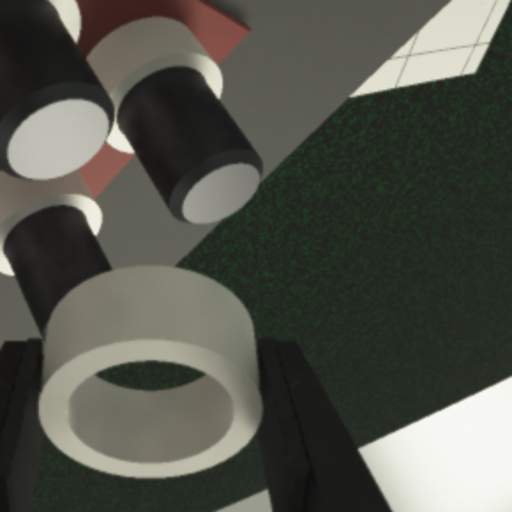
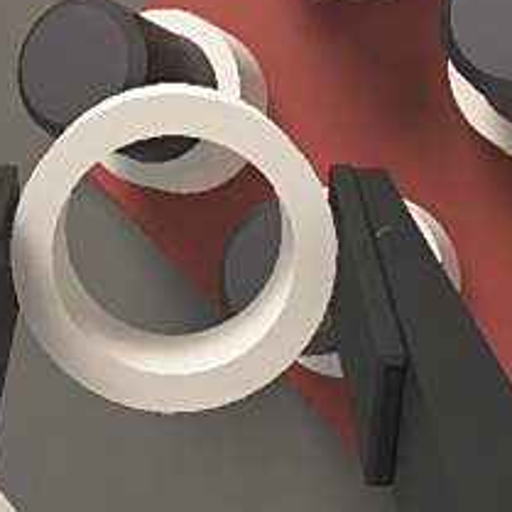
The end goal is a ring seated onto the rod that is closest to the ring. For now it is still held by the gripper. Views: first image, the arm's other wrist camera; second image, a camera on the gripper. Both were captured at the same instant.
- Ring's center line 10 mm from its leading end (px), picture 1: [150, 395]
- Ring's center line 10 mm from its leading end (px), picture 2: [174, 249]
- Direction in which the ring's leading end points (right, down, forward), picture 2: [-0.01, -0.17, 0.98]
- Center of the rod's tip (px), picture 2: [286, 275]
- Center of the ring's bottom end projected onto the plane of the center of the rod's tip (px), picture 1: [53, 156]
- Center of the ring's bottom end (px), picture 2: [173, 230]
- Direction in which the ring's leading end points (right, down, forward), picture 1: [-0.01, -0.76, 0.65]
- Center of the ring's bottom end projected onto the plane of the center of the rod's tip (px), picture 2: [295, 249]
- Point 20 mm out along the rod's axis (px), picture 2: [229, 269]
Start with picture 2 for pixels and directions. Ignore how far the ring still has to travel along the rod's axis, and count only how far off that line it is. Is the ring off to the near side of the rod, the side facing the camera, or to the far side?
near
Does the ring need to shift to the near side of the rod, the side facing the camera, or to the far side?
far
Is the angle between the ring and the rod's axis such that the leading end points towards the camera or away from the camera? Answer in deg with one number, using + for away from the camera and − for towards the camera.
26
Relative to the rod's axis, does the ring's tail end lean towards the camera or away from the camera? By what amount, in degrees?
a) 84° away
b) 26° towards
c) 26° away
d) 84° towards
b
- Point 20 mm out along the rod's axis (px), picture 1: [106, 229]
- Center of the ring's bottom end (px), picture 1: [150, 341]
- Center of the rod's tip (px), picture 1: [58, 140]
